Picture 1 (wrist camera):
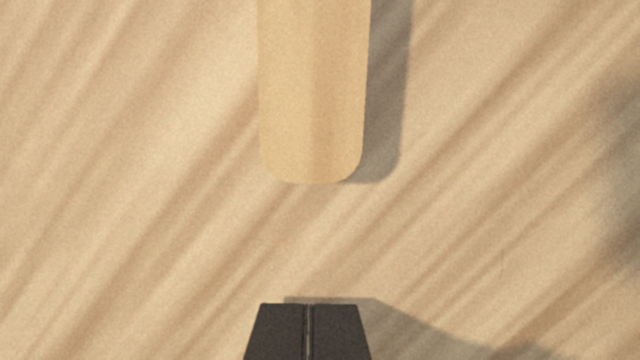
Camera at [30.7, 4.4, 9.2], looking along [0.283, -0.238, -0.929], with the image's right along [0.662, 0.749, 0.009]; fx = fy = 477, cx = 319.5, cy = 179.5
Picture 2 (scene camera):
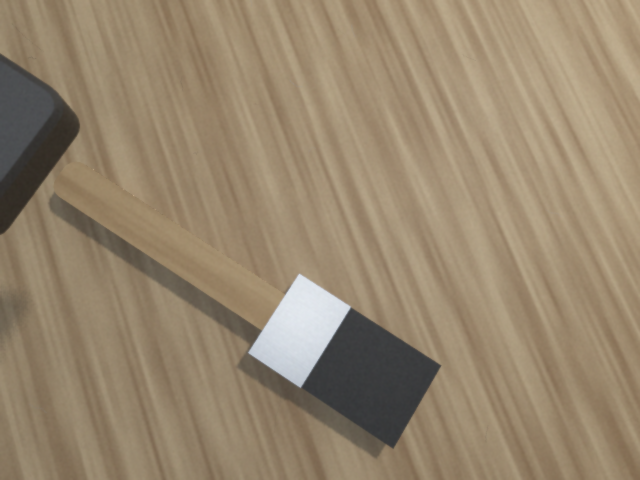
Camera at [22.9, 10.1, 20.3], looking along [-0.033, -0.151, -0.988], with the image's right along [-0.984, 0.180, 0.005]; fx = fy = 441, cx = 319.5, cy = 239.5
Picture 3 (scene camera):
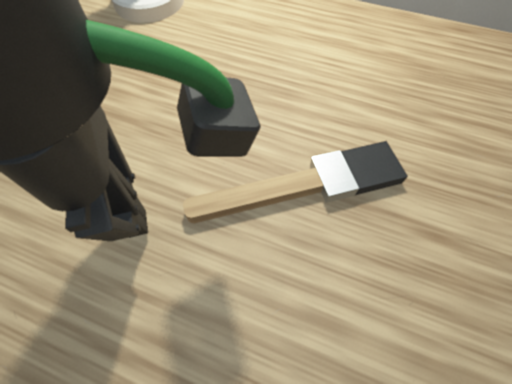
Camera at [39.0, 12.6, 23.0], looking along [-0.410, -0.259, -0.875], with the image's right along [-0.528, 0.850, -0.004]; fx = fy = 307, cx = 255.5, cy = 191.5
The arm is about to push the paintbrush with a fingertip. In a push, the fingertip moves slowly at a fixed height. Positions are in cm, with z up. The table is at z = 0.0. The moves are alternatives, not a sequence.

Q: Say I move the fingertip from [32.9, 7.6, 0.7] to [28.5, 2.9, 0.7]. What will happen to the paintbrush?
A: It slides, and turns clockwise by about 25° (seen from above).

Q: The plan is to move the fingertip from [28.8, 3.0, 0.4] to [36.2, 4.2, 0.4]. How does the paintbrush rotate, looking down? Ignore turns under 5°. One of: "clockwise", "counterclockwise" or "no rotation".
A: counterclockwise

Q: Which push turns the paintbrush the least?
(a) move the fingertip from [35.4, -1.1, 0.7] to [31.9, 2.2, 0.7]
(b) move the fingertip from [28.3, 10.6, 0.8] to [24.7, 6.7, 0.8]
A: (a)

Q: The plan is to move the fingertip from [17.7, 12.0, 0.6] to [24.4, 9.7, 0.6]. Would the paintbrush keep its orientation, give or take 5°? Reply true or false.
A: false

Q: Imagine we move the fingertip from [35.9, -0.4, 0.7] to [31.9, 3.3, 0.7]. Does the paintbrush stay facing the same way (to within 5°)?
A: Yes

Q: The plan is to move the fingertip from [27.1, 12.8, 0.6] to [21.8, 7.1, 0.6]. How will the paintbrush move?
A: It slides, and turns counterclockwise by about 35° (seen from above).

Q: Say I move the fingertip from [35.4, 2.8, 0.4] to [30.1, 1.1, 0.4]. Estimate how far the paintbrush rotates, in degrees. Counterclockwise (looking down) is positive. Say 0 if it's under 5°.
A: -18

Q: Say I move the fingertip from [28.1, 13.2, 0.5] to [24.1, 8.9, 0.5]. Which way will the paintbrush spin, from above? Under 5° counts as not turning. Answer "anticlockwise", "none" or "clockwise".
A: anticlockwise
